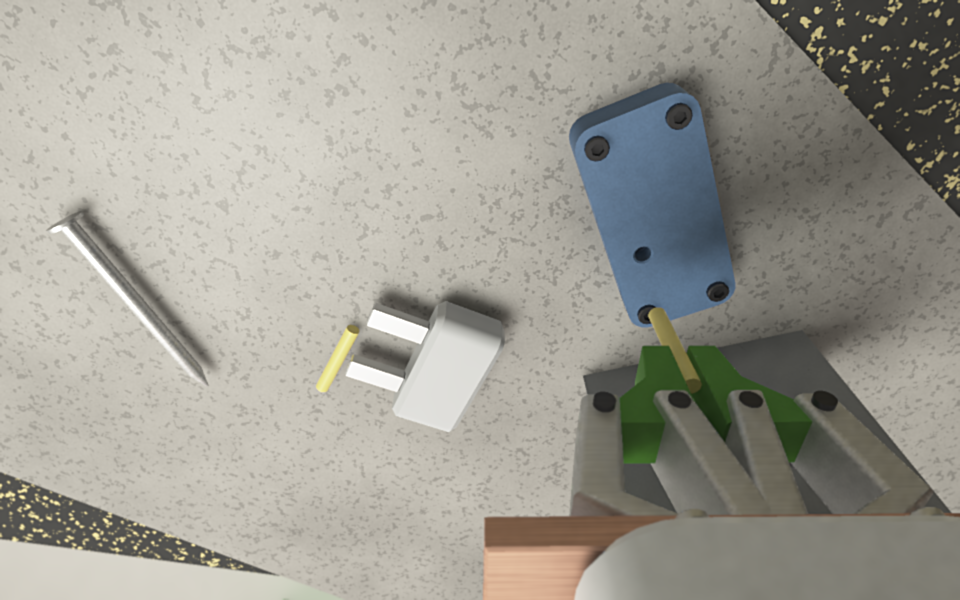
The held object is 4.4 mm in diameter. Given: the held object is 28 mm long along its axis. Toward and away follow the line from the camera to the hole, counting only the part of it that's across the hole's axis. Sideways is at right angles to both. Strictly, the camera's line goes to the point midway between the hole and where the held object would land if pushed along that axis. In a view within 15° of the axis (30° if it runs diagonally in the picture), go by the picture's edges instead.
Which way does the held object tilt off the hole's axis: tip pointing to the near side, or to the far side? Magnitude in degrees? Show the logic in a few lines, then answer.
If it were straight, the held object would be seen about 38° from end-on
It's seen about 38° from end-on
Its back end leans 38 - 38 = 0°
So: 0 deg

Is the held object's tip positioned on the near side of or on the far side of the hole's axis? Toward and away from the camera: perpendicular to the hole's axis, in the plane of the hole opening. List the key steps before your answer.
Tip at [657, 314], hole at [643, 254]
Gap along the axis ≈ 18.9 mm
Pushed straight in, it lands at [639, 277]
Its miss has a component of 18.9 px to the far side
Scale that way ≈ 2.92 px/mm
Offset = 18.9 / 2.92 = 6.5 mm
So: Far side
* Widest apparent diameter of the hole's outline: 18 px
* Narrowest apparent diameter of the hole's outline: 14 px
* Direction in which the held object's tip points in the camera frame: [-0.01, -0.54, 0.84]
